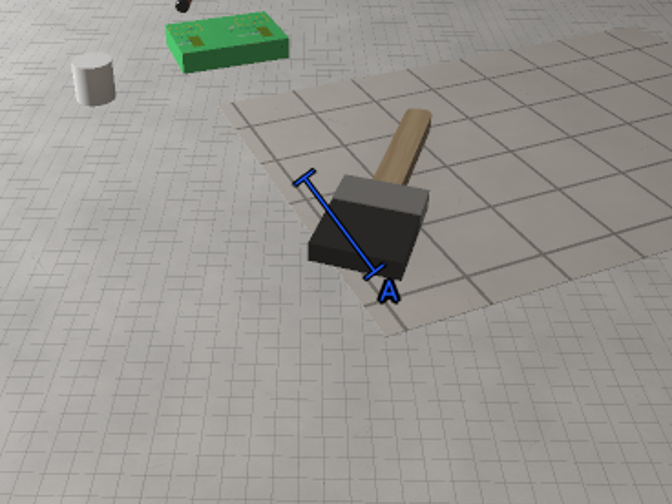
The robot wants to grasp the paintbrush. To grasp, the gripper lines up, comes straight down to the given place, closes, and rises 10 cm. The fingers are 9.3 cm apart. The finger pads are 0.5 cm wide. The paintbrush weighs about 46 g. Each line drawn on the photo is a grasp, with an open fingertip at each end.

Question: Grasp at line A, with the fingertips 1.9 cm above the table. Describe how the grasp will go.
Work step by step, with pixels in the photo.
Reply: Open fingertips: (304, 177) and (374, 271)
Way in: clear.
Between the pads: nothing. They close 0.7 cm short of it.
Answer: The fingers miss it, and close on air.
